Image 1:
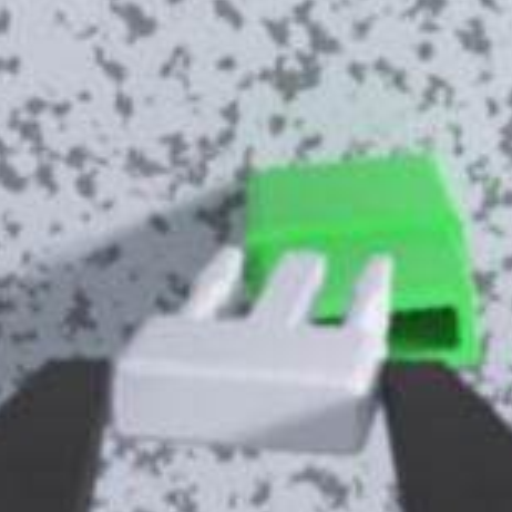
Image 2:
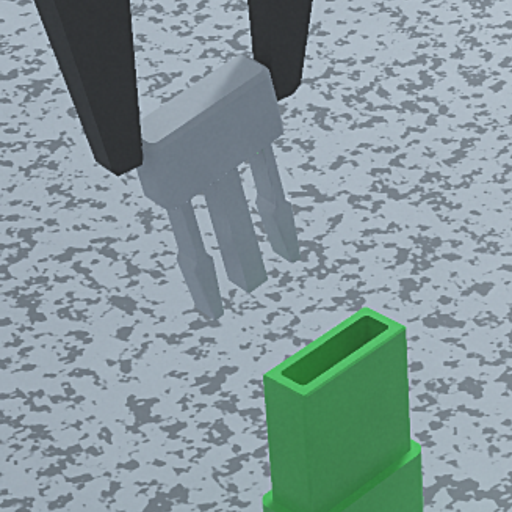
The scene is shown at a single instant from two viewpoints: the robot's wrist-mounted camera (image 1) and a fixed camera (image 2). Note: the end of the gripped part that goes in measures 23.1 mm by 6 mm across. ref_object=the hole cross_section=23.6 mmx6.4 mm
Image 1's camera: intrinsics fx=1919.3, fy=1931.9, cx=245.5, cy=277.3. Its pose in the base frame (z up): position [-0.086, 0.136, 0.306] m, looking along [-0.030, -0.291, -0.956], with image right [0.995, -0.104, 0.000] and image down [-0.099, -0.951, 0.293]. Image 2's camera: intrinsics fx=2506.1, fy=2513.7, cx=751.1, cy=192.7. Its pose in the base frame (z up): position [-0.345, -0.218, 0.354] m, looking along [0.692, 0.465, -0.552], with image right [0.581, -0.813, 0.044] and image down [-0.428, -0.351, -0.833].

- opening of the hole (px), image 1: (371, 335)
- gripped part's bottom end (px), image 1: (305, 274)
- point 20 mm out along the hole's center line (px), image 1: (381, 389)
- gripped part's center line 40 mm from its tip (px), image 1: (242, 395)
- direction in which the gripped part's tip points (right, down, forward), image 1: [0.19, -0.31, 0.93]
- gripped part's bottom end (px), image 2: (248, 281)
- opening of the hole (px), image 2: (335, 349)
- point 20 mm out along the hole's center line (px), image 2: (330, 262)
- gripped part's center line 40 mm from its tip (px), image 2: (202, 117)
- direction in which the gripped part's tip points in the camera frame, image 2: [0.07, 0.73, 0.68]
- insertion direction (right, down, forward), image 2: [-0.04, 0.83, 0.55]
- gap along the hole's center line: 14 mm
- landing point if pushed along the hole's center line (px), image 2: (253, 342)
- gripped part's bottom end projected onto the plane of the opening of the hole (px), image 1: (302, 243)
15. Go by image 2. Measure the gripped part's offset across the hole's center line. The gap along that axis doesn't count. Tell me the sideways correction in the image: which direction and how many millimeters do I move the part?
Right, 15 mm
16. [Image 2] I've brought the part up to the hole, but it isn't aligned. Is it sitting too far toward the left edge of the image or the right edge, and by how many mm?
The left edge, 15 mm
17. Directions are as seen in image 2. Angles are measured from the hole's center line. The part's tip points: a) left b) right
b
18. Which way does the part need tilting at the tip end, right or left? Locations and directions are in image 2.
Left
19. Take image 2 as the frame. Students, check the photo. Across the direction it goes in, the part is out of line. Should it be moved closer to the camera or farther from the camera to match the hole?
Closer
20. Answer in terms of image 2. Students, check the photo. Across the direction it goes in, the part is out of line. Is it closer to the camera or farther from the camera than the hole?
Farther
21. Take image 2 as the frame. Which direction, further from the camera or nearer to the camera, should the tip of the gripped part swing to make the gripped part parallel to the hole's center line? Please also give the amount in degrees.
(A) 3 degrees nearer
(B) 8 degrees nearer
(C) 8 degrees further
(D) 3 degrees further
B
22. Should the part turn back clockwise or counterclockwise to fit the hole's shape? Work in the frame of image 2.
counterclockwise
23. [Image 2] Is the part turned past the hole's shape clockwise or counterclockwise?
clockwise
